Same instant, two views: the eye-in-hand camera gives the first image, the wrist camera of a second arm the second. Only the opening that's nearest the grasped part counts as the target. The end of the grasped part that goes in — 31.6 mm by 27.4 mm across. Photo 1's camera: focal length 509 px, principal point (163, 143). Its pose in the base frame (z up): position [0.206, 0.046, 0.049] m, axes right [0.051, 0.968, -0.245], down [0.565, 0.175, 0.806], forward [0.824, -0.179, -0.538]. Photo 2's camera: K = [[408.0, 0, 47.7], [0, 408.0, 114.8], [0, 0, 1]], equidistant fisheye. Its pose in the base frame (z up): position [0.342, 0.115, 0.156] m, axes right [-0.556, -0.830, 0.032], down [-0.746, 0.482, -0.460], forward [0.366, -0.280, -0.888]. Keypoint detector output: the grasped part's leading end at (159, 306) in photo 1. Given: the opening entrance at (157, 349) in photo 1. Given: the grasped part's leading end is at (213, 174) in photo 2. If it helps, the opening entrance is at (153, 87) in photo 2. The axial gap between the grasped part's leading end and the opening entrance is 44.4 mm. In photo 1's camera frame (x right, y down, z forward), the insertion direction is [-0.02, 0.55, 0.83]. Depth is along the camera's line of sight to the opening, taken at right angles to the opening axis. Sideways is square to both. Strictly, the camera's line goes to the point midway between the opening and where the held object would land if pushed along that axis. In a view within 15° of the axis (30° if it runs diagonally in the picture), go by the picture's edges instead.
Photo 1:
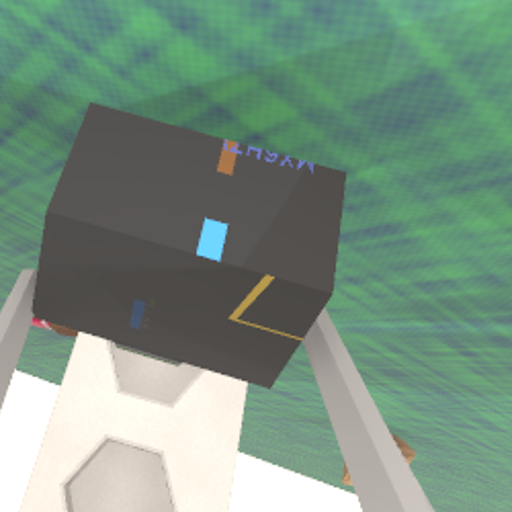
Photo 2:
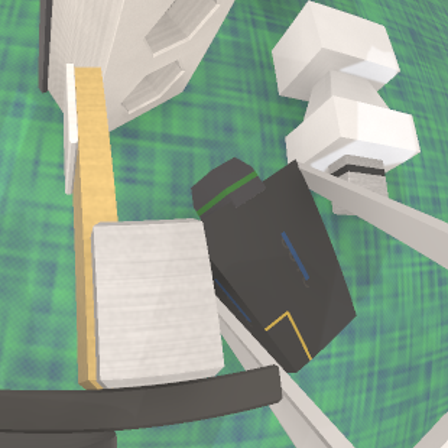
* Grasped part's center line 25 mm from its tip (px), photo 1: (167, 286)
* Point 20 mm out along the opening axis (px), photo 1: (157, 335)
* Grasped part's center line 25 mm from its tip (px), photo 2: (247, 226)
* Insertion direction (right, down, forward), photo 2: [-0.49, -0.78, 0.39]
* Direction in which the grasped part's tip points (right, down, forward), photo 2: [-0.43, -0.77, 0.48]
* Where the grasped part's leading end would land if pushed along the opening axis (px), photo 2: (152, 90)
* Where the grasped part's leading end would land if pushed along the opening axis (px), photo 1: (158, 343)

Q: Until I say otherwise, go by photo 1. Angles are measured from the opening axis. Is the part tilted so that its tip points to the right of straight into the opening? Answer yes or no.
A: no

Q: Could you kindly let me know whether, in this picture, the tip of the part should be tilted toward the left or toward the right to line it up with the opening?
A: The tip should be tilted toward the right.

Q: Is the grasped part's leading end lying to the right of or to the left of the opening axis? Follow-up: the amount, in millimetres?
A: 0 mm

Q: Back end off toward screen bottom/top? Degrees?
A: Toward screen bottom, 6°

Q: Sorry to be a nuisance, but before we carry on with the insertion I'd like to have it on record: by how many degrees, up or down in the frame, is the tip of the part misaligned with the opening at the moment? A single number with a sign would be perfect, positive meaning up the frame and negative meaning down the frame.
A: +6°

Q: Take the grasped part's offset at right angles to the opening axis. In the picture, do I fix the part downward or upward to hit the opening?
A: Fix it downward in the picture.

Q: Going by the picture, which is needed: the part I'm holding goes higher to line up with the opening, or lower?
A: lower
